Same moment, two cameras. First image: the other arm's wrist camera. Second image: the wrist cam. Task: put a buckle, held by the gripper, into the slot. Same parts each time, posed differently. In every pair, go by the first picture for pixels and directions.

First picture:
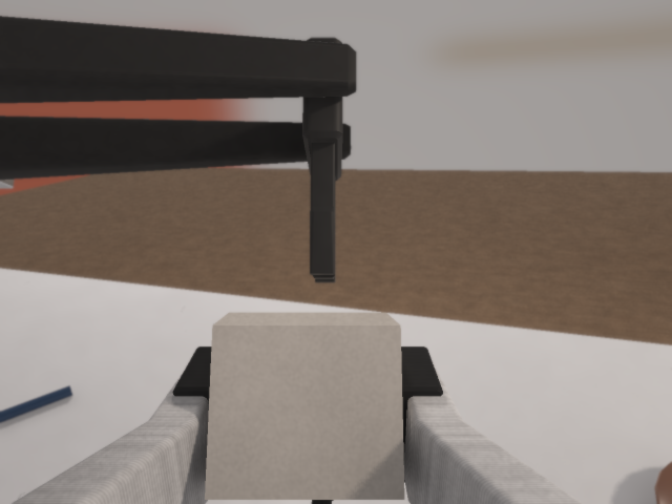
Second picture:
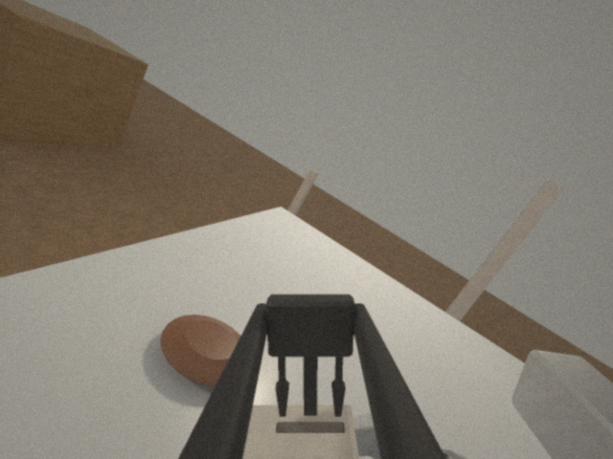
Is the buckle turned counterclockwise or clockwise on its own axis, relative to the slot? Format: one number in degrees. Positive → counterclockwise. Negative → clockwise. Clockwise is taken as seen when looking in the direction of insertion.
0
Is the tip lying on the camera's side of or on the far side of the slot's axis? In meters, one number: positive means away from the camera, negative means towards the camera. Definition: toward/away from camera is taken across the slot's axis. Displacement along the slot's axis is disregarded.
0.0000
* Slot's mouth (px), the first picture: [323, 313]
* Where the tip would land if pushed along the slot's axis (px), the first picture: [323, 313]
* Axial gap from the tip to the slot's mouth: 0.0070 m

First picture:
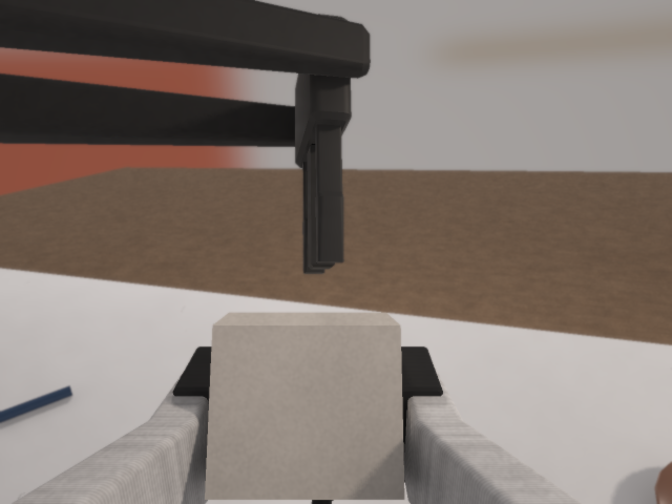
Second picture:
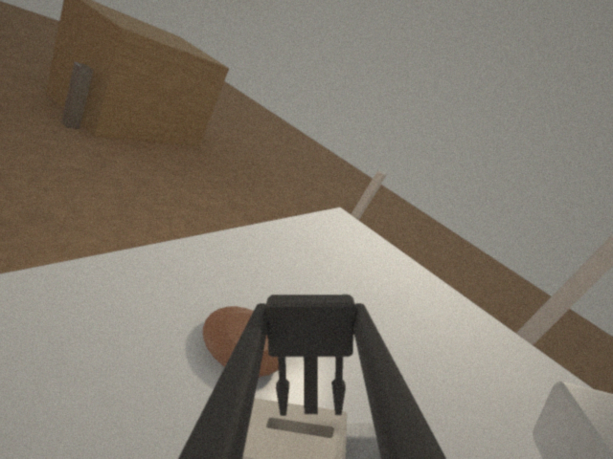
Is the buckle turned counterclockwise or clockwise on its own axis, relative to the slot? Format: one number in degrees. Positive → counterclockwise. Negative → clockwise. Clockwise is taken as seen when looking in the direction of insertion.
11
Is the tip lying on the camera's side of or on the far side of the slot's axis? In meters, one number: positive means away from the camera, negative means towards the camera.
-0.0043
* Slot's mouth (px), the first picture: [323, 313]
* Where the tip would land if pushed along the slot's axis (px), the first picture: [321, 312]
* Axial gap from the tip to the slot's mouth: 0.0087 m

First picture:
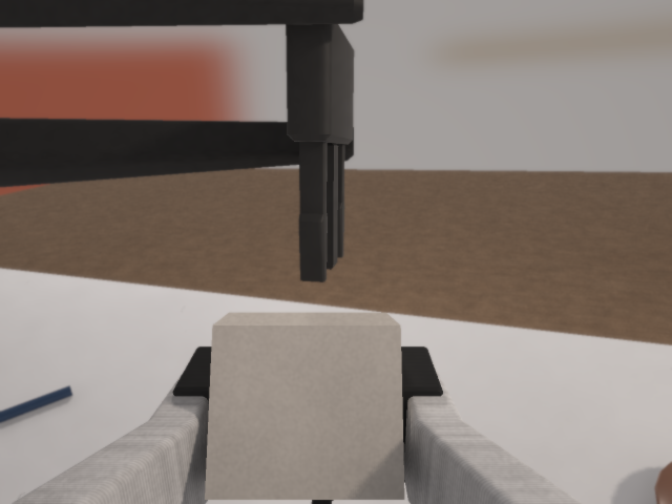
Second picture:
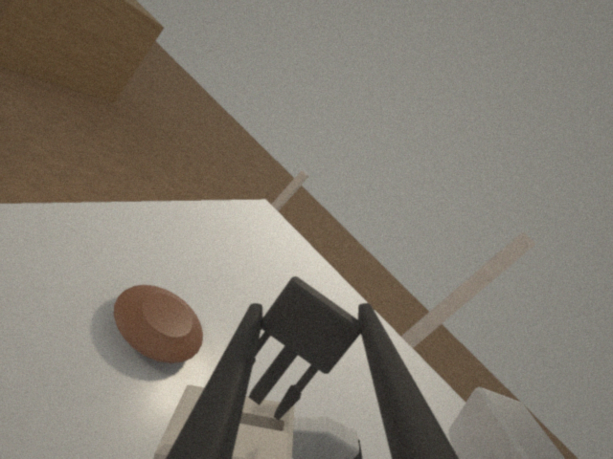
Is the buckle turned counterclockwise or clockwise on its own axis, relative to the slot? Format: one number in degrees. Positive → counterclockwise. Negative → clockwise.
-10
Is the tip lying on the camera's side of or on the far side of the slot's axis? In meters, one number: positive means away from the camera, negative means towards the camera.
0.0000
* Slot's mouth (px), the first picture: [323, 313]
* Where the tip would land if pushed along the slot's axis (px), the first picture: [324, 313]
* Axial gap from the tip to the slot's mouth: 0.0095 m

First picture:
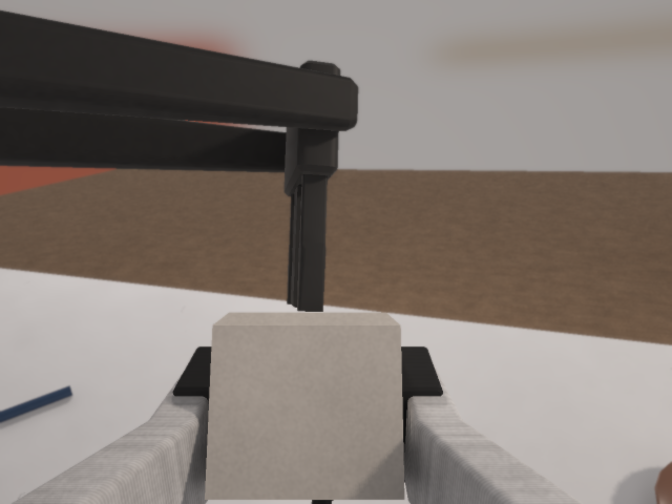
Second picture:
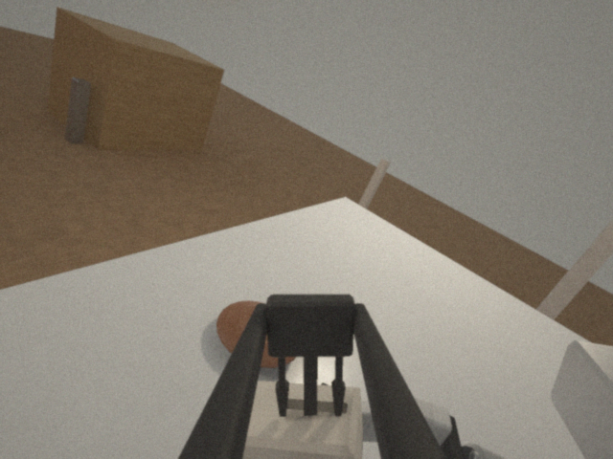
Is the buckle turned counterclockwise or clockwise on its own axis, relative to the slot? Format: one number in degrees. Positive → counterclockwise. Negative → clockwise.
12
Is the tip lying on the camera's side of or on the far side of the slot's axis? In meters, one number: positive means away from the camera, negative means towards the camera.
0.0005
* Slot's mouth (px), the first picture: [323, 313]
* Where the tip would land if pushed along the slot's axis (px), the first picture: [302, 313]
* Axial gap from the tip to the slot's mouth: 0.0012 m
